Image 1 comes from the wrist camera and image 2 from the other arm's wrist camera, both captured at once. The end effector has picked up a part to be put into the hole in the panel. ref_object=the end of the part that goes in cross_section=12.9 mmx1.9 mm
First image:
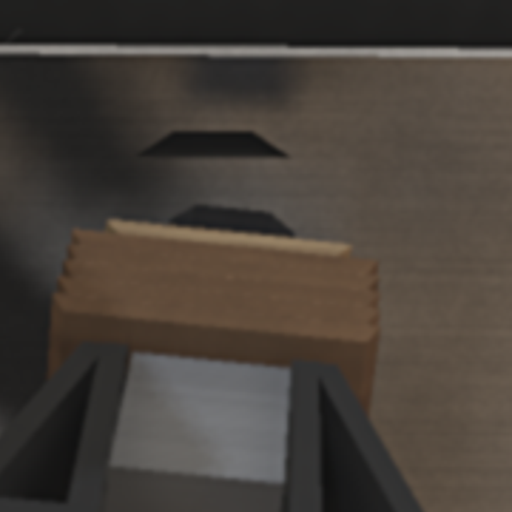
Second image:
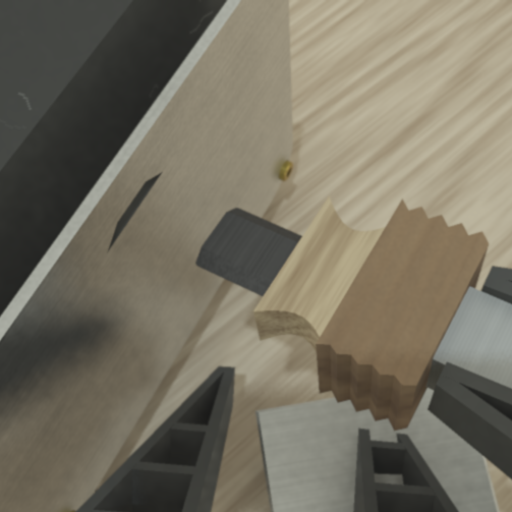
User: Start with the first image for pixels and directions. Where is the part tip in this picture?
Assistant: (232, 215)
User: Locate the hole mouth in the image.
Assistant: (213, 144)
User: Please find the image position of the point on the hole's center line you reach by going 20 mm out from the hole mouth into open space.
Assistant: (204, 236)
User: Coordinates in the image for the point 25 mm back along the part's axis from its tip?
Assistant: (218, 326)
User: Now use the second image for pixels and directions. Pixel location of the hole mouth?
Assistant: (133, 206)
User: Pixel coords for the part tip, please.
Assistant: (214, 231)
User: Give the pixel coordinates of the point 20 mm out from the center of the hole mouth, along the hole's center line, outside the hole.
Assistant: (240, 257)
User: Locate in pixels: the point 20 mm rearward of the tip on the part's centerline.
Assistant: (322, 280)
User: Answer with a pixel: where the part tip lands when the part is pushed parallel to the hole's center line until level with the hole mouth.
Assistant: (143, 198)
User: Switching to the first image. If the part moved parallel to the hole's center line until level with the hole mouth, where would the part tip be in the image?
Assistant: (237, 154)
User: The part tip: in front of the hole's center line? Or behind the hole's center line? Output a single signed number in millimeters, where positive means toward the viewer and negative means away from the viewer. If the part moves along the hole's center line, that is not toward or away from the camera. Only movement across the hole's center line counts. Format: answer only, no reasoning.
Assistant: -1.0
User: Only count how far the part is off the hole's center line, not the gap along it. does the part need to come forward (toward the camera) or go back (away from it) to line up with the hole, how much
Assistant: forward, 1.0 mm
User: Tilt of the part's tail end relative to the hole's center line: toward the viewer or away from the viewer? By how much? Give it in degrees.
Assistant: 5 deg toward
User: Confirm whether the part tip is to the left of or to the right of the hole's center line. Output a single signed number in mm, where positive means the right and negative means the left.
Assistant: 2.7
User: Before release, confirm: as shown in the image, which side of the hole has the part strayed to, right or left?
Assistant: Right
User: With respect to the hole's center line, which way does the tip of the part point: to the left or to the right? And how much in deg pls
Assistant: 1 deg right
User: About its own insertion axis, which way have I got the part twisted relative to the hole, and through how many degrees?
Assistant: Clockwise, through 5 degrees.
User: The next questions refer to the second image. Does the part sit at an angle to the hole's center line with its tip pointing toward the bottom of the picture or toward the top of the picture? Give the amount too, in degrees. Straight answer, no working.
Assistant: 1 deg down
